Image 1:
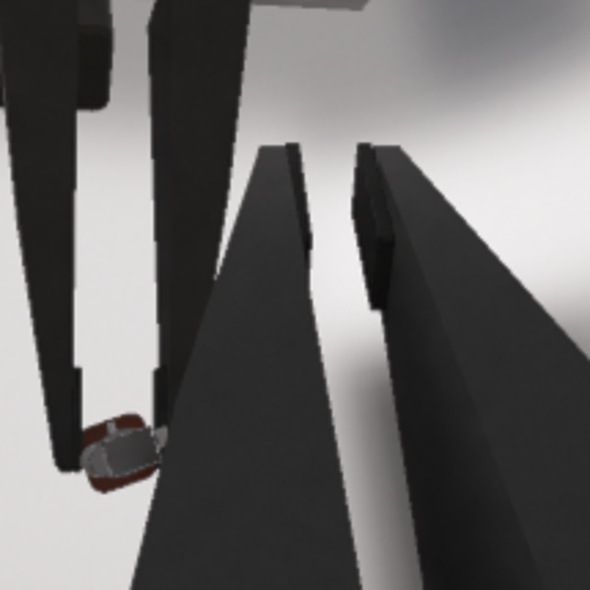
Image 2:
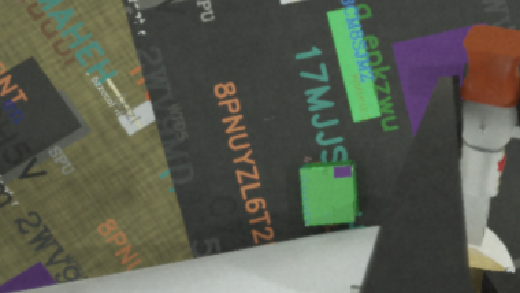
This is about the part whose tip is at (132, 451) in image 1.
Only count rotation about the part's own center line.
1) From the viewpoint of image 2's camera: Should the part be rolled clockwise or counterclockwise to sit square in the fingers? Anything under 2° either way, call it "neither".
Counterclockwise

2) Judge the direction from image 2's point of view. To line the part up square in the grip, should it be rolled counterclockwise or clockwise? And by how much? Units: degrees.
17° counterclockwise

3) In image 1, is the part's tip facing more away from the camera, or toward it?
Toward
